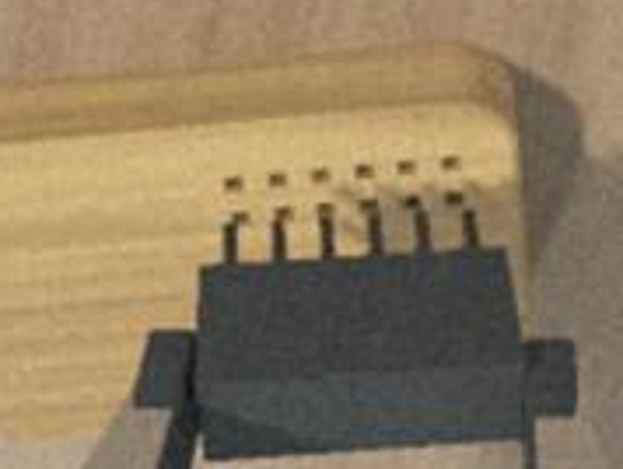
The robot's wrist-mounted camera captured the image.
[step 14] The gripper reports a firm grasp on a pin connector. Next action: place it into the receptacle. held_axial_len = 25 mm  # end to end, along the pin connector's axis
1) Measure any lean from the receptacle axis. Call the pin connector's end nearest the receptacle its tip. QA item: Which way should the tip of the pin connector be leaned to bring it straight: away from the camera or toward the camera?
The tip should be leaned 3° away from the camera.
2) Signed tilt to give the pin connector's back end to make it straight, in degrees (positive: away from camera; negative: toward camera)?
-3°
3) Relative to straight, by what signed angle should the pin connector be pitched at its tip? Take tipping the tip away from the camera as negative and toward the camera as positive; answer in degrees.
-3°
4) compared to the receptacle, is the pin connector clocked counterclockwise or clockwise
clockwise
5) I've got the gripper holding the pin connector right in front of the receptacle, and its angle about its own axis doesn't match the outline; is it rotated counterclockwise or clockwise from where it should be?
It's rotated 5° clockwise from where it should be.
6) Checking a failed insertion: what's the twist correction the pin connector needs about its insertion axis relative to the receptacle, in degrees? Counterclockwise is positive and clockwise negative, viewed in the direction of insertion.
5°
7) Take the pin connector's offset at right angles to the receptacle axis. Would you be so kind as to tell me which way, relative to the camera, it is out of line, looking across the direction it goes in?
Toward the camera
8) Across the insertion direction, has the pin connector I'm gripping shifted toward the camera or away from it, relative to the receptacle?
It has shifted toward the camera.
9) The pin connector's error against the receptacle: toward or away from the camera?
Toward
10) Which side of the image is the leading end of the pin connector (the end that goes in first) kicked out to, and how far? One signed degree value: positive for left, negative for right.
3°
